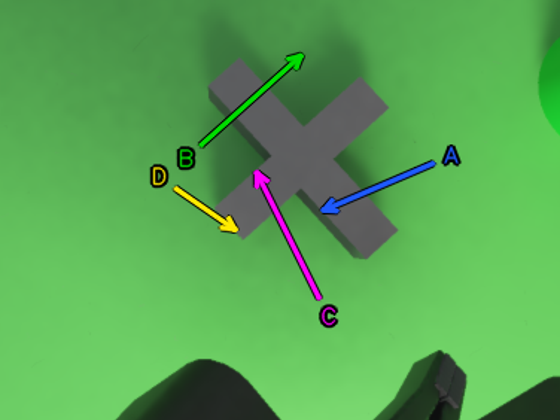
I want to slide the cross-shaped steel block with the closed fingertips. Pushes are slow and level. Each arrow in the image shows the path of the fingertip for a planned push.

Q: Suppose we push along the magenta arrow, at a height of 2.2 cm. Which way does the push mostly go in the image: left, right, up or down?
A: up

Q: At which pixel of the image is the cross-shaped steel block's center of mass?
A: (298, 161)

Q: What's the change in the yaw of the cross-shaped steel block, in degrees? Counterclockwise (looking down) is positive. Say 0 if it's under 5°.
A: -28
